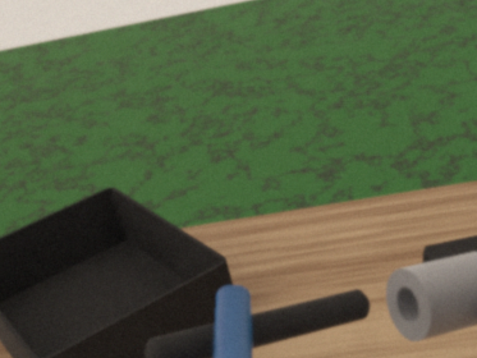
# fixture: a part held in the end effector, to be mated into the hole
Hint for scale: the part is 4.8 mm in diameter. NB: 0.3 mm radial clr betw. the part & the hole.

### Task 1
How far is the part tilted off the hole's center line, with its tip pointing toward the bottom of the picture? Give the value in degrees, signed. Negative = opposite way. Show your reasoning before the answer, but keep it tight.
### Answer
Tip at (364, 303)
30 mm back along its center line: (189, 347)
If it were straight, that would be at (183, 346)
The difference has a component of 2.3 px toward the bottom of the picture
At about 7.26 px/mm, that's 2.3 / 7.26 = 0.3 mm
Its rear end leans asin(0.3 / 30) = 1° that way, so its tip points toward the top of the picture
So: -1

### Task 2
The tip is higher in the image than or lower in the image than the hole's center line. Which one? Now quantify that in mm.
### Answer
Higher, 1.8 mm

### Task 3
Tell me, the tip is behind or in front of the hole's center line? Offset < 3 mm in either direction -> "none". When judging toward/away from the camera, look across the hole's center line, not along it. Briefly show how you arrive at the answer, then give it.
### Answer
Tip at (364, 303), hole at (407, 305)
Gap along the axis ≈ 1.4 mm
Pushed straight in, it lands at (371, 301)
Its miss has a component of 34.0 px away from the viewer
Scale that way ≈ 3.56 px/mm
Offset = 34.0 / 3.56 = 9.6 mm
So: Behind

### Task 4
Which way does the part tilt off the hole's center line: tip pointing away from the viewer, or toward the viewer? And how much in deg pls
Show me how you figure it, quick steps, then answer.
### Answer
Tip at (364, 303)
30 mm back along its center line: (189, 347)
If it were straight, that would be at (183, 346)
The difference has a component of 5.3 px toward the viewer
At about 2.18 px/mm, that's 5.3 / 2.18 = 2.4 mm
Its rear end leans asin(2.4 / 30) = 5° that way, so its tip points away from the viewer
So: Away, 5°

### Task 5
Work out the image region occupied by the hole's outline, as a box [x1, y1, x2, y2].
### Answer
[396, 287, 418, 322]

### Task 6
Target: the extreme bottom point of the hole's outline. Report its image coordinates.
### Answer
(412, 322)

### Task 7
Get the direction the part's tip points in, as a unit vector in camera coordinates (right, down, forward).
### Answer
[0.86, -0.15, 0.49]
